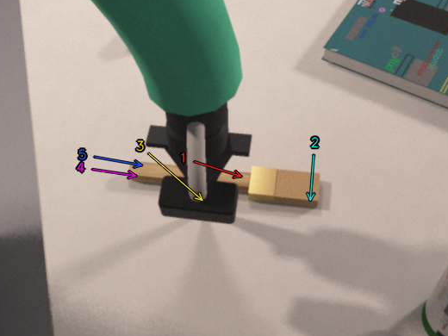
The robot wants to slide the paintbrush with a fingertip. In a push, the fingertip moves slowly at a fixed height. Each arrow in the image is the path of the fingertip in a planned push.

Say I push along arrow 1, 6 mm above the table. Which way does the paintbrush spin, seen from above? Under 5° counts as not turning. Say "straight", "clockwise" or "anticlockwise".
straight
